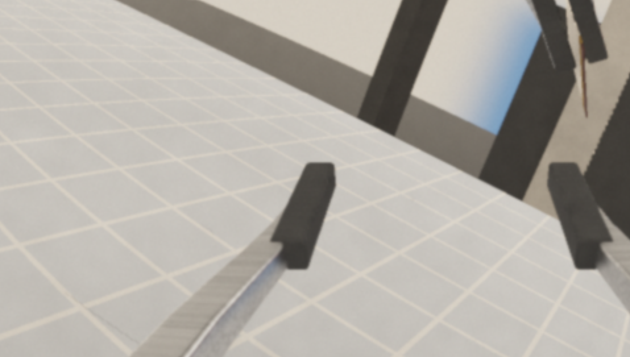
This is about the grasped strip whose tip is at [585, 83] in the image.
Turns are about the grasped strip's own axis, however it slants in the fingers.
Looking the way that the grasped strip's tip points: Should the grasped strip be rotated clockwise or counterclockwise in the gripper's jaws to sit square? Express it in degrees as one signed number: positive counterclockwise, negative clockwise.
-13
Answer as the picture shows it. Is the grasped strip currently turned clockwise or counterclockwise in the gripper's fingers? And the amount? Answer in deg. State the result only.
clockwise, 13°
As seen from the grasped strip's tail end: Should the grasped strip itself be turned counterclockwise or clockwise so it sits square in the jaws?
clockwise
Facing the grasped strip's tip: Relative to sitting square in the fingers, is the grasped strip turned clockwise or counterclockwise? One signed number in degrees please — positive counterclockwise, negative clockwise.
-13
